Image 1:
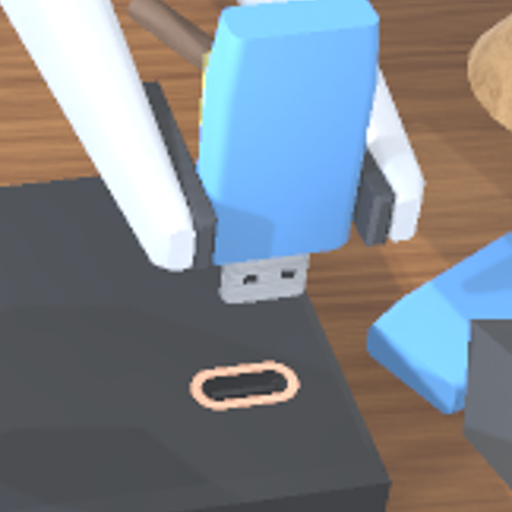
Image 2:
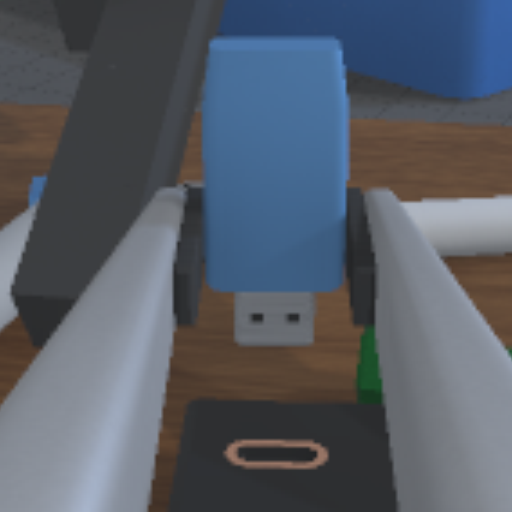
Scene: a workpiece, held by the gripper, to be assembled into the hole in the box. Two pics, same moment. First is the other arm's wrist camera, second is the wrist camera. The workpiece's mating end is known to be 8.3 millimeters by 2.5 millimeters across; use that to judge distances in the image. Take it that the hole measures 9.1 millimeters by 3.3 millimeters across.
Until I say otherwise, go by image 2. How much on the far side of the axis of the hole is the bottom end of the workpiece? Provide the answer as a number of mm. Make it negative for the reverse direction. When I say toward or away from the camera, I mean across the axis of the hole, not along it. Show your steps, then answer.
Image 2: tip at [274, 341], hole at [276, 454]
Image 1: tip at [261, 292], hole at [244, 385]
Let g be the gap along the axis, d the offset away from image 2's camera, and s the offset to the right in image 2
s ≈ -0.5 mm
In image 2 it looks 11.8 mm out along the axis: 0.83 g + 0.55 d = 11.8
In image 1 it looks 9.0 mm out along the axis: 0.67 g - 0.69 d - 0.27 s = 9.0
Solving: g = 13.8 mm, d = 0.6 mm
Final answer: 0.6

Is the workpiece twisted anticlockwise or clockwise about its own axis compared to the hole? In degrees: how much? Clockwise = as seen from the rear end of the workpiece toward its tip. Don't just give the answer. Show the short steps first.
Across its tip, its midline runs from [235, 341] to [313, 341]
Matched to the hole, that would run from [235, 340] to [313, 342]
So it's rolled about 2° anticlockwise
Final answer: 2° anticlockwise

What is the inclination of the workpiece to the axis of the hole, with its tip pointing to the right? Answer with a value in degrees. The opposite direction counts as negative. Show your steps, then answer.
Tip at [274, 341]
30 mm back along its center line: [275, 63]
If it were straight, that would be at [278, 64]
The difference has a component of 3.6 px to the left
At about 10.4 px/mm, that's 3.6 / 10.4 = 0.3 mm
Its rear end leans asin(0.3 / 30) = 1° that way, so its tip points to the right
Final answer: 1

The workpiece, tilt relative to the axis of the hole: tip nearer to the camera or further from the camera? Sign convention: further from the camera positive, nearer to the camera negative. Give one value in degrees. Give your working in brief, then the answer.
If it were straight, the workpiece would be seen about 62° from end-on
It's seen about 62° from end-on
Its rear end leans 62 - 62 = 0°
Final answer: 0
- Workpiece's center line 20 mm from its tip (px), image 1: [284, 129]
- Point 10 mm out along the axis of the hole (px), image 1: [252, 316]
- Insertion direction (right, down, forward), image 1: [0.03, 0.79, 0.61]
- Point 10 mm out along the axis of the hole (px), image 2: [278, 375]
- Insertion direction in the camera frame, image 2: [0.00, 0.95, 0.33]
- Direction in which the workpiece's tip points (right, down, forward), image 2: [0.01, 0.95, 0.31]
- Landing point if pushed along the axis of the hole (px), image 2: [272, 451]
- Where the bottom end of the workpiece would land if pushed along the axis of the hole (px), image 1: [250, 388]
